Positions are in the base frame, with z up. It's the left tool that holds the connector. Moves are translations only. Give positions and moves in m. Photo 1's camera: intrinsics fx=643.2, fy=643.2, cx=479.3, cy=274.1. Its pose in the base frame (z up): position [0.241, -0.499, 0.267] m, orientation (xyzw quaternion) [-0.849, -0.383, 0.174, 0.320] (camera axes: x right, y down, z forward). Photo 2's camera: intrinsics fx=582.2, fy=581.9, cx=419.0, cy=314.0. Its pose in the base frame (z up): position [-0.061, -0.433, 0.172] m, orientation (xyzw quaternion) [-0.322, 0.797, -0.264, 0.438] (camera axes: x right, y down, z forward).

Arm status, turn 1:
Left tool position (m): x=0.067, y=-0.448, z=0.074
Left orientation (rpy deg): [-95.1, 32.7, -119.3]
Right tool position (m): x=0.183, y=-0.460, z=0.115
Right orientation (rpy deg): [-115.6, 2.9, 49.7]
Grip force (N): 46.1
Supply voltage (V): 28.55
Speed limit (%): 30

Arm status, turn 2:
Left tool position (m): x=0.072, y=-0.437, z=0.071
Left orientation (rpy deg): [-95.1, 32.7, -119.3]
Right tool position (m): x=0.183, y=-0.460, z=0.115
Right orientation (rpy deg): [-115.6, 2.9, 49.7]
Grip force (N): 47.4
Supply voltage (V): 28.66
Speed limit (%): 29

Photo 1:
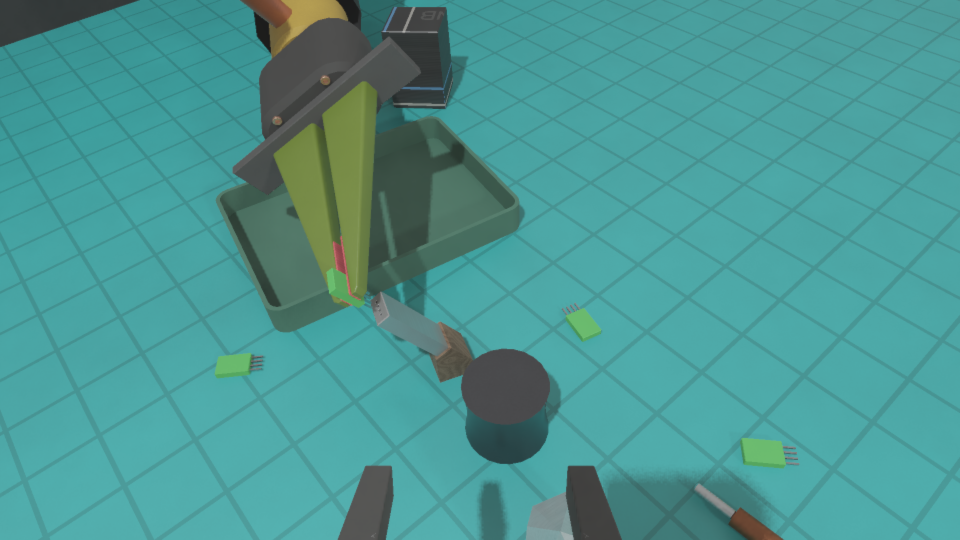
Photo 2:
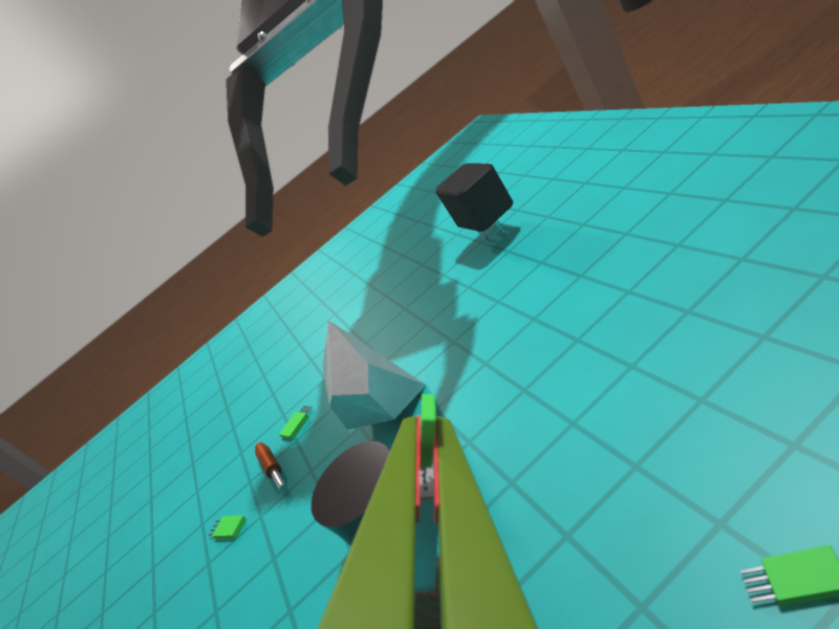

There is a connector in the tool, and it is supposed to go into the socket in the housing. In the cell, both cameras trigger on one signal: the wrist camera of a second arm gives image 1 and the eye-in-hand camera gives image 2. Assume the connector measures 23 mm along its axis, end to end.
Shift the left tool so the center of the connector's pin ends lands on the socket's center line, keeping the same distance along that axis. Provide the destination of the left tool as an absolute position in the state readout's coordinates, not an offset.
x=0.073, y=-0.438, z=0.071

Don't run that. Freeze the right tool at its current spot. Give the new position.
x=0.183, y=-0.460, z=0.115
